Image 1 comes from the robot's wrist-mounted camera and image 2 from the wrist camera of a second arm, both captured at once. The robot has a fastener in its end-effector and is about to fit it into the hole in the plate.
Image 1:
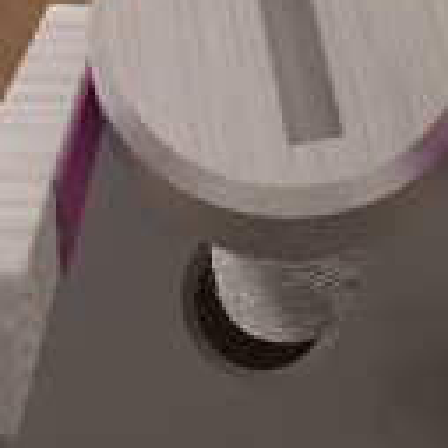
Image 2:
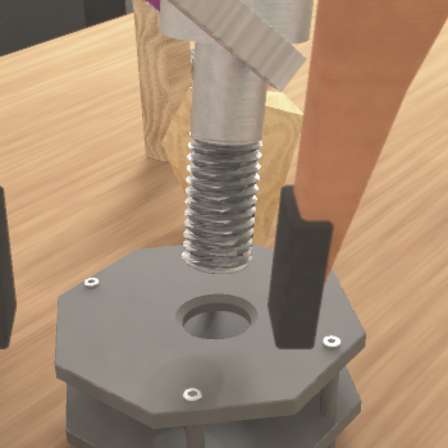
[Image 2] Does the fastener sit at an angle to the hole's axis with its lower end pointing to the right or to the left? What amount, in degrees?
Left, 6°
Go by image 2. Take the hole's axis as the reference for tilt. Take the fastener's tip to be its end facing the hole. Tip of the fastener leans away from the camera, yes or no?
No
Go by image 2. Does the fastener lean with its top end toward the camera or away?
away
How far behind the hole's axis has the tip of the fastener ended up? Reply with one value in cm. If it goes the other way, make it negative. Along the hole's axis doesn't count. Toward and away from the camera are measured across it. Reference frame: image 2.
-0.16
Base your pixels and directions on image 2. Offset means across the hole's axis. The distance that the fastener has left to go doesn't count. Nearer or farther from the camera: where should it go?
farther
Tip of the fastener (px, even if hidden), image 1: [286, 272]
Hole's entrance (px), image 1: [263, 296]
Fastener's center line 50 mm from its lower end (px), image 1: [287, 125]
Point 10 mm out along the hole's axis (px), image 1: [268, 285]
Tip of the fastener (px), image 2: [216, 261]
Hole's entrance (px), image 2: [216, 315]
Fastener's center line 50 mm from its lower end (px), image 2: [229, 84]
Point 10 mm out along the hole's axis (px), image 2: [215, 287]
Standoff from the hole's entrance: 1.96 cm
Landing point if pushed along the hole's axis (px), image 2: [218, 318]
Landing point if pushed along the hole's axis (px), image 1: [275, 295]
